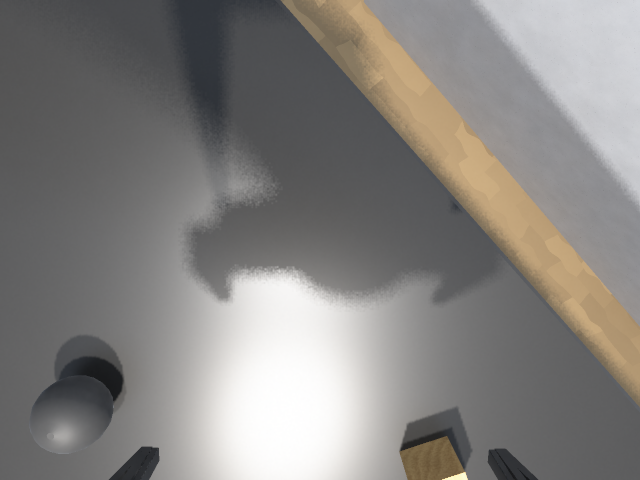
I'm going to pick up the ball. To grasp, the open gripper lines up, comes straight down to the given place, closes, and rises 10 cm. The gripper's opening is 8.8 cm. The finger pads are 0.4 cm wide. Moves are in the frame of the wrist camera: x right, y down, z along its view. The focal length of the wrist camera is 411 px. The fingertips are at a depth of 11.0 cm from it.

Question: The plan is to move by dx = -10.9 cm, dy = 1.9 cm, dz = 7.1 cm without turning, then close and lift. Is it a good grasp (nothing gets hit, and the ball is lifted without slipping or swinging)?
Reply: Yes.
